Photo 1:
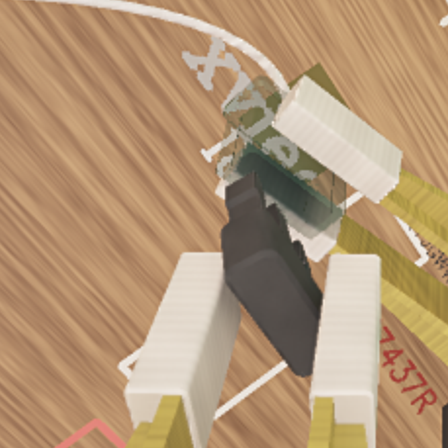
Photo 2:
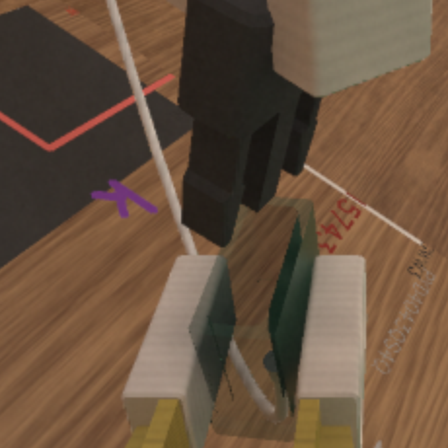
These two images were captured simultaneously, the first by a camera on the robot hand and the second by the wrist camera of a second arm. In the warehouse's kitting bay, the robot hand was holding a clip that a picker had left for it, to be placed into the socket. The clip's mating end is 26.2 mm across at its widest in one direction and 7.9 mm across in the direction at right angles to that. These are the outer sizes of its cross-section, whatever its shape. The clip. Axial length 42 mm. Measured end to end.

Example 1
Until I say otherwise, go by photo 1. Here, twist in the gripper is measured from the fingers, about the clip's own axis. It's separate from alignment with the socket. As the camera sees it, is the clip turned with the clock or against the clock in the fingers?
against
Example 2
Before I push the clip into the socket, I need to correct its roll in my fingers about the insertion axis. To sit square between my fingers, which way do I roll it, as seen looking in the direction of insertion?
Clockwise
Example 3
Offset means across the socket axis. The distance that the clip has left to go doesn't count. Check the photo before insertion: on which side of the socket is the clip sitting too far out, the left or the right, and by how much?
The left, 3.3 mm
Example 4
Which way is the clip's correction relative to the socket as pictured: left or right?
Right
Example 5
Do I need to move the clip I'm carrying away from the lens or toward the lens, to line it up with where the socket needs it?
I need to move it away from the lens.
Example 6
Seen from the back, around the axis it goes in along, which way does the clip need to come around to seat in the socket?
Counterclockwise
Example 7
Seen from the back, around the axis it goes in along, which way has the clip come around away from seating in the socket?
Clockwise
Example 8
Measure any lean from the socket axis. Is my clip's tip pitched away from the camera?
Yes.
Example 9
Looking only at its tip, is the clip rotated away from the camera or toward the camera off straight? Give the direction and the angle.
Away from the camera, 14.2°
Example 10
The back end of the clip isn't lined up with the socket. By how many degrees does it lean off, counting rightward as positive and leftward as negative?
+9.4°
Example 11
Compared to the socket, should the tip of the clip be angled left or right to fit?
Right.
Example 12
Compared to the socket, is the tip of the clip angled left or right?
Left.
